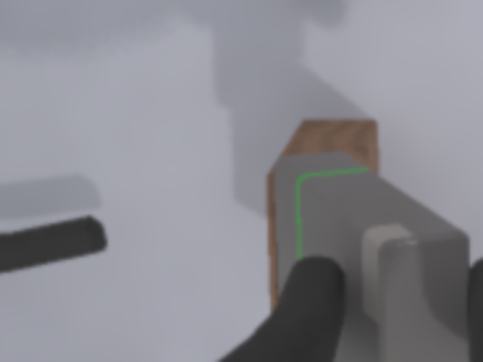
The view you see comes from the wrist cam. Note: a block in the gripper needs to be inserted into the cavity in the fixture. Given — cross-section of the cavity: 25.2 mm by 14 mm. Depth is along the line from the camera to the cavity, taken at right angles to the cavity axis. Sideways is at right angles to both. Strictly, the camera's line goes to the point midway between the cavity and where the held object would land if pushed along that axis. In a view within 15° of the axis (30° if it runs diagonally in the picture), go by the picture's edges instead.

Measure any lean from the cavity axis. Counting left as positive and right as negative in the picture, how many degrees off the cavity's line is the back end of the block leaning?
-21°
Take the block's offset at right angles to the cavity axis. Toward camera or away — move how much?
11.4 mm away from the camera.
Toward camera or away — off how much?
11.4 mm toward the camera.
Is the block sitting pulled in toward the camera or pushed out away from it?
Pulled in toward the camera, 11.4 mm.
